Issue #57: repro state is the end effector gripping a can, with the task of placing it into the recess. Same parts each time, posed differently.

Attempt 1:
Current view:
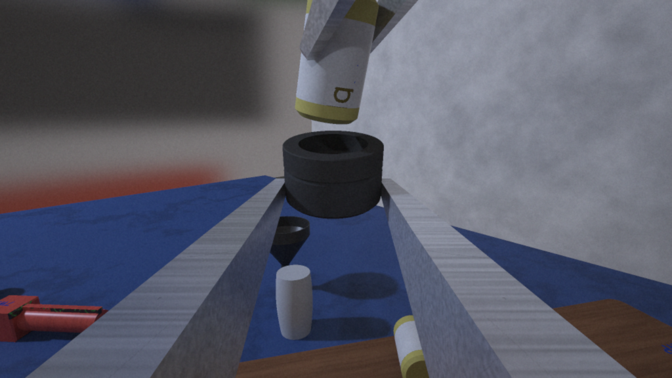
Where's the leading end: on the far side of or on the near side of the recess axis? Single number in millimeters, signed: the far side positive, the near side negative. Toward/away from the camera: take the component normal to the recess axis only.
2.4
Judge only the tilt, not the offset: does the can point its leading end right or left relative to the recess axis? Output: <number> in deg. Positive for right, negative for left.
-9
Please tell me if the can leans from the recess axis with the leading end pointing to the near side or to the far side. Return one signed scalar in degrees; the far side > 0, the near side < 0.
-2
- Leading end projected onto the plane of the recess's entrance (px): [325, 141]
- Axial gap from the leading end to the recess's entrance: 9.5 mm

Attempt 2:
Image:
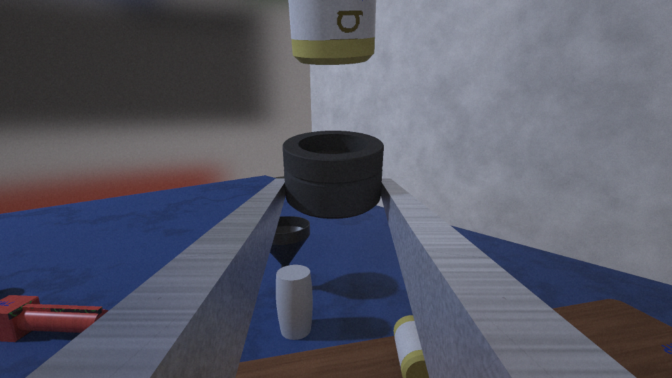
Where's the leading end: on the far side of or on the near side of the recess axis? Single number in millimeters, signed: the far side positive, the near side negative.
-19.0
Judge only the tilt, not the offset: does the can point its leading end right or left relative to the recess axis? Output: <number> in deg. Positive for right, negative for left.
1
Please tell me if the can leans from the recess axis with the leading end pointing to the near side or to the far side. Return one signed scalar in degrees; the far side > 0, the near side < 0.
3
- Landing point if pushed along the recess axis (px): [333, 158]
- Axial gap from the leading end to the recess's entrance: 31.6 mm

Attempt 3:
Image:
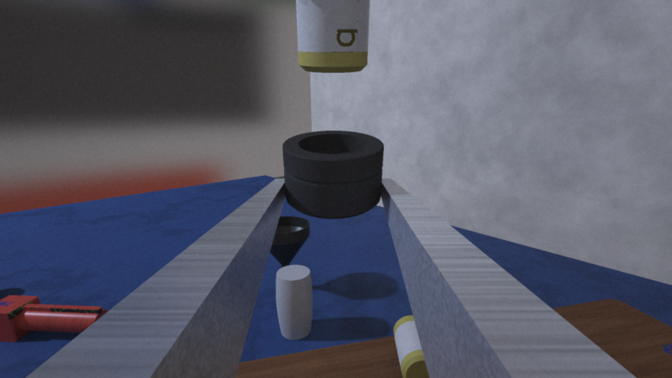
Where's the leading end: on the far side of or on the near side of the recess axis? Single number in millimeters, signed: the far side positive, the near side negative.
0.0
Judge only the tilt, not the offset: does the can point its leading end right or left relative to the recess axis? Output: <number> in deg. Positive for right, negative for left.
0
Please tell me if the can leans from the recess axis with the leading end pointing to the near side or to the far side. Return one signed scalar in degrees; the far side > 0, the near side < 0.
0
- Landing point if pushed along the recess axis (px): [333, 143]
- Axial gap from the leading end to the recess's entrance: 27.3 mm

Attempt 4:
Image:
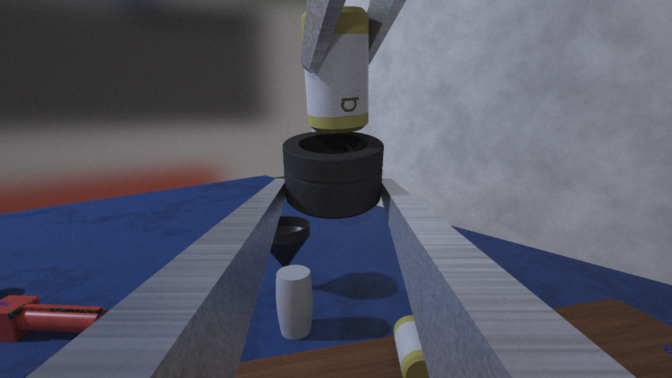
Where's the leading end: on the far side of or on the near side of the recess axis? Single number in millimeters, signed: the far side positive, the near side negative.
7.8
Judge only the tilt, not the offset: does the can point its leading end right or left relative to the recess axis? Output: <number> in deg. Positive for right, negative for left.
2
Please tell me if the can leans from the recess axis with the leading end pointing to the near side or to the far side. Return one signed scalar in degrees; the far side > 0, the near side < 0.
-2
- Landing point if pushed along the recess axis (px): [338, 137]
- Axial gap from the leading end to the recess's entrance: 4.3 mm
